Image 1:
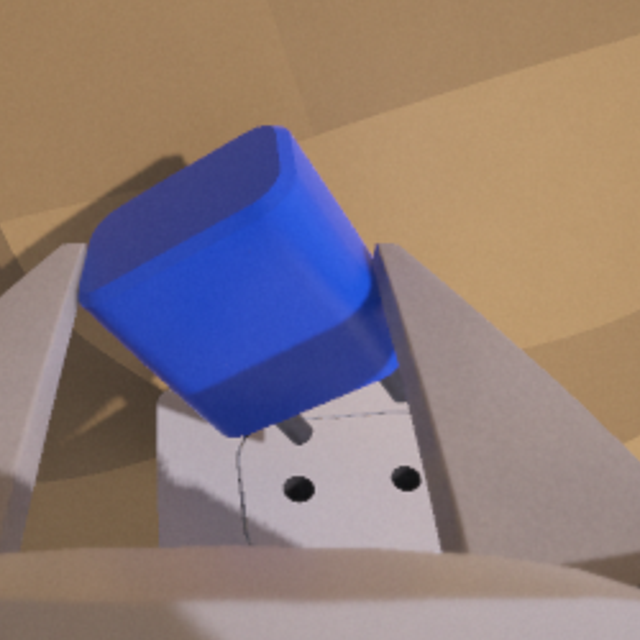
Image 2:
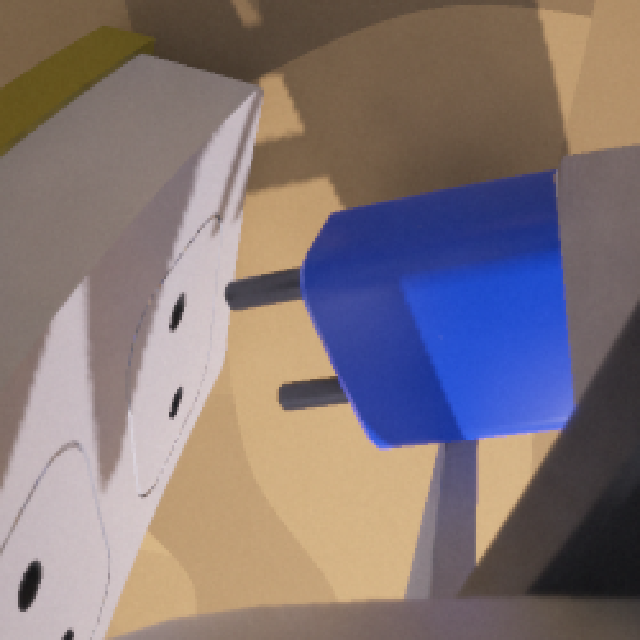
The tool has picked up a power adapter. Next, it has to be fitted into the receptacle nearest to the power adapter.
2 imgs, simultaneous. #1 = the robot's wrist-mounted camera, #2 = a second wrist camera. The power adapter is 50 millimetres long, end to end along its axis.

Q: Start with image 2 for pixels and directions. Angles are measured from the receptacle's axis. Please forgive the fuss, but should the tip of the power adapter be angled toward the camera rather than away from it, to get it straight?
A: Yes
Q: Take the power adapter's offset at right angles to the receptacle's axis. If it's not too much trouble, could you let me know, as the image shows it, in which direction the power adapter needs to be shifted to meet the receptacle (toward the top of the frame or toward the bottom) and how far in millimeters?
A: Toward the bottom of the frame, 5.3 mm
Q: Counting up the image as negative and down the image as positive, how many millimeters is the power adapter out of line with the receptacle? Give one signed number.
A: -5.3 mm
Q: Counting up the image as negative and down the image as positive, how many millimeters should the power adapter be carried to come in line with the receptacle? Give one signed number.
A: +5.3 mm
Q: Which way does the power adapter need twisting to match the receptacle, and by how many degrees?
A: Counterclockwise, 4°
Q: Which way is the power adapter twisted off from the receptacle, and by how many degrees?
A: Clockwise, 4°
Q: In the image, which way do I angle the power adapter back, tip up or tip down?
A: Tip up
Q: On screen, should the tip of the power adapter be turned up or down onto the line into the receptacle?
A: up
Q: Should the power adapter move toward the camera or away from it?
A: toward
